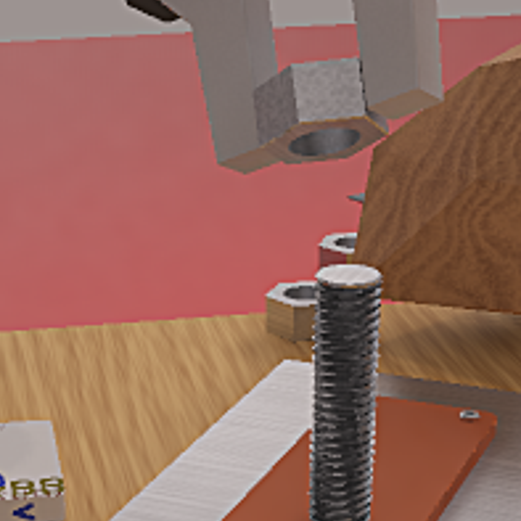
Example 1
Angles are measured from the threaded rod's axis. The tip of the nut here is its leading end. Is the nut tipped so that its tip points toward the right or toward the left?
Its tip points toward the right.
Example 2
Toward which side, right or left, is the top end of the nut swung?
left
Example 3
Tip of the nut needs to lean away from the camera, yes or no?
Yes
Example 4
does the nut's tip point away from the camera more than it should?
no
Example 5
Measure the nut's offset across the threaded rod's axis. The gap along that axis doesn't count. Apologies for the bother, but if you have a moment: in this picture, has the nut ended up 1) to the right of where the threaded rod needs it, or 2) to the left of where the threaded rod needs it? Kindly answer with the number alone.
2
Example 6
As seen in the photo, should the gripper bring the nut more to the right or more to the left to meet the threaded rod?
It should bring it more to the right.
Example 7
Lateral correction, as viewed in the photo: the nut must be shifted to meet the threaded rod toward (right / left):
Right
